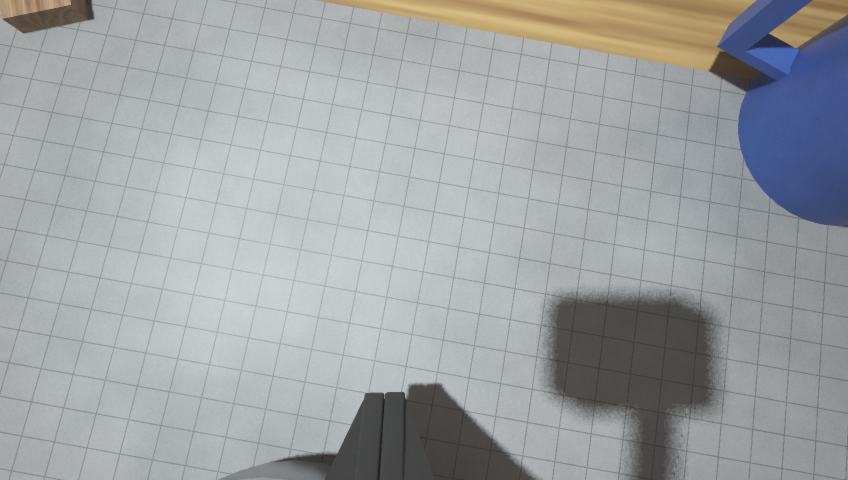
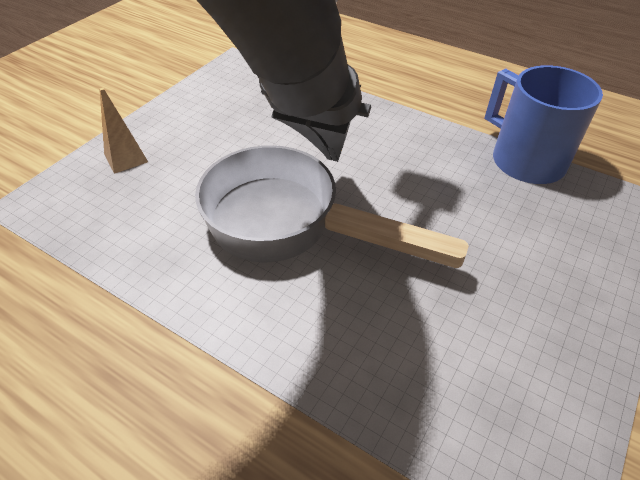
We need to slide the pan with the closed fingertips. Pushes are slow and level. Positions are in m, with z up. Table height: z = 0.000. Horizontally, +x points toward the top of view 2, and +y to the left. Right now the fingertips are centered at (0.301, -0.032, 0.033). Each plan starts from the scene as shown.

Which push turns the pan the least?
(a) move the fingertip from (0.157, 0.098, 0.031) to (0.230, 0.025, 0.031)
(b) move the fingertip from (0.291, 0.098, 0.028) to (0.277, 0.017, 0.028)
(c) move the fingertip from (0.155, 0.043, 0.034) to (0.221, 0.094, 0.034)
(a)

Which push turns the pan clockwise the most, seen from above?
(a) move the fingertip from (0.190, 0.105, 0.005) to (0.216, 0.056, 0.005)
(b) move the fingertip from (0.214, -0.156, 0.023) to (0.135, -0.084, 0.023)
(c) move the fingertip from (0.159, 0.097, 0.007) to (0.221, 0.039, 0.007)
(b)

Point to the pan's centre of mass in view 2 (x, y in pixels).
(278, 210)

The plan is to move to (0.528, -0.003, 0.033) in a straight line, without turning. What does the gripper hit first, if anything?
Nothing

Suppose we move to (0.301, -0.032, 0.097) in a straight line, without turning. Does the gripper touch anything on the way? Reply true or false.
false
